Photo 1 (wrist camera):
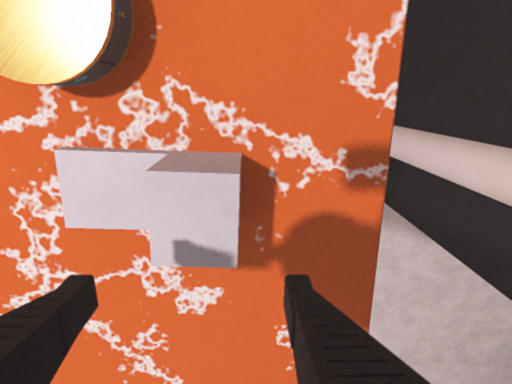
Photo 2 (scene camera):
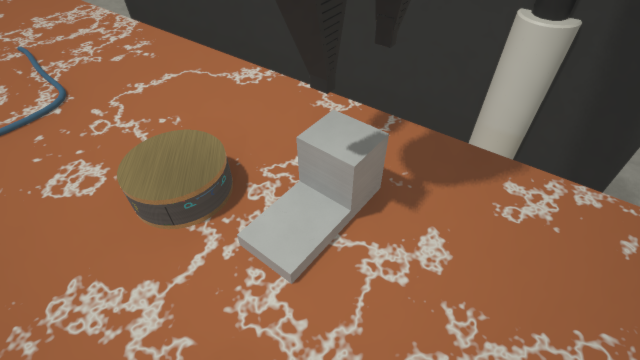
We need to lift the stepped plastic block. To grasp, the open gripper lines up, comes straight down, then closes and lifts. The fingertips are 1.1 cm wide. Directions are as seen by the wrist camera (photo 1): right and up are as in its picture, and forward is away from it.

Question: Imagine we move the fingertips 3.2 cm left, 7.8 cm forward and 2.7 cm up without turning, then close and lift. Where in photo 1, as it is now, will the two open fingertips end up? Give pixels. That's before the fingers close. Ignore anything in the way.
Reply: (110, 204) and (220, 205)

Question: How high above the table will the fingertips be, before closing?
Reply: 3.3 cm

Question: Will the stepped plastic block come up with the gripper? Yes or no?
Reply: No

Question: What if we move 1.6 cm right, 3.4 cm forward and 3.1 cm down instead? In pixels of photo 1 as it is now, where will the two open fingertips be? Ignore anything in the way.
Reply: (169, 333) and (311, 333)

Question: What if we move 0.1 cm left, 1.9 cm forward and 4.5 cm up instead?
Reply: (118, 167) and (277, 169)

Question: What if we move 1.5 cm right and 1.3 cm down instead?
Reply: (140, 326) and (326, 325)

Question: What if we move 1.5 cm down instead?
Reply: (97, 334) and (283, 333)

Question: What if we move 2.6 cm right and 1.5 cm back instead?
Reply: (156, 307) and (371, 306)

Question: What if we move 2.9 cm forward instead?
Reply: (130, 270) and (278, 270)

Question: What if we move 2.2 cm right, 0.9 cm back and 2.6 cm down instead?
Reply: (151, 380) and (352, 377)
